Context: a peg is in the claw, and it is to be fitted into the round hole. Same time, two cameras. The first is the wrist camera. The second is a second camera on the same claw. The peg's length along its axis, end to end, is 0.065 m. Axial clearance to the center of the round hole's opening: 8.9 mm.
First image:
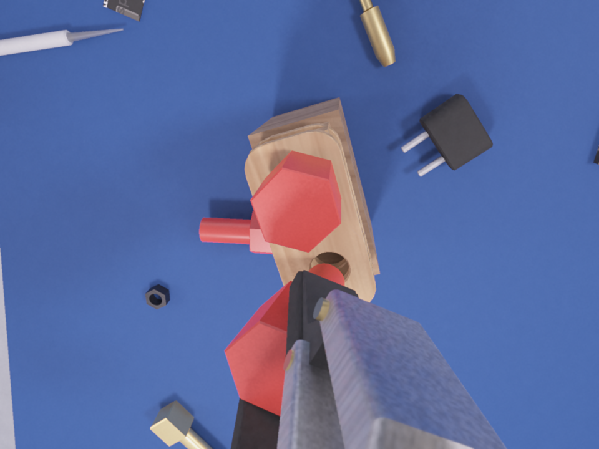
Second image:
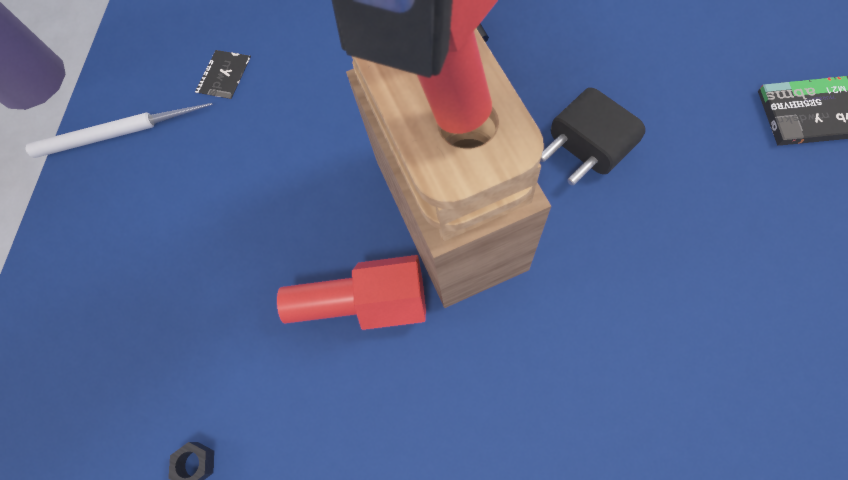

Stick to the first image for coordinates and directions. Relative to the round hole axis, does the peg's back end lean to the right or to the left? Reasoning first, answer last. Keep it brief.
Tip at (325, 282)
50 mm back along its center line: (290, 344)
If it were straight, that would be at (319, 361)
The difference has a component of 29.8 px to the left
At about 3.17 px/mm, that's 29.8 / 3.17 = 9.4 mm
Its back end leans asin(9.4 / 50) = 11° that way, so its tip points to the right
Answer: left

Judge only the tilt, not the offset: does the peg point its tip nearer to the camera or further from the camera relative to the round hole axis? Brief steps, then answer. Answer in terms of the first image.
Tip at (325, 282)
50 mm back along its center line: (290, 344)
If it were straight, that would be at (319, 361)
The difference has a component of 11.7 px nearer to the camera
At about 2.57 px/mm, that's 11.7 / 2.57 = 4.6 mm
Its back end leans asin(4.6 / 50) = 5° that way, so its tip points further from the camera
Answer: further

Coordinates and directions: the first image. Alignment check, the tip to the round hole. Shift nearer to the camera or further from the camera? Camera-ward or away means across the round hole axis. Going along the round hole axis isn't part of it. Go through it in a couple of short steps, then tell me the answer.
The first image: tip at (325, 282), round hole at (329, 270)
The second image: tip at (463, 109), round hole at (467, 122)
Let g be the gap along the axis, d the offset away from the first image's camera, and s the offset to the right in the first image
s ≈ -1.5 mm
In the first image it looks 5.3 mm out along the axis: 0.47 g + 0.88 d + 0.01 s = 5.3
In the second image it looks 3.8 mm out along the axis: 0.55 g - 0.83 d + 0.09 s = 3.8
Solving: g = 9.0 mm, d = 1.2 mm
Answer: nearer
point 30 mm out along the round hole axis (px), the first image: (327, 307)
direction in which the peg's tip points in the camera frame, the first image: [0.28, -0.26, 0.92]
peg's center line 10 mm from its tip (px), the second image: (455, 86)
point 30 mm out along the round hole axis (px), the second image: (467, 54)
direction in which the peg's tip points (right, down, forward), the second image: [0.28, 0.41, 0.87]
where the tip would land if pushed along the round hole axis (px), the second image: (463, 126)
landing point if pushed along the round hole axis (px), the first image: (326, 272)

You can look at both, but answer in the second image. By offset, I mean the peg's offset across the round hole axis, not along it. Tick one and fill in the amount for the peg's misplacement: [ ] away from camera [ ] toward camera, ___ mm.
Toward camera, 1.3 mm

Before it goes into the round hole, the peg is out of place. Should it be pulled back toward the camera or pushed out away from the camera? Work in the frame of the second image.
Pushed out

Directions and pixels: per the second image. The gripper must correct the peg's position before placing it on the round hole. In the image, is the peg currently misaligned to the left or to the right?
To the left

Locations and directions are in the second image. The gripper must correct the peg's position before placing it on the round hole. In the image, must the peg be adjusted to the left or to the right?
To the right
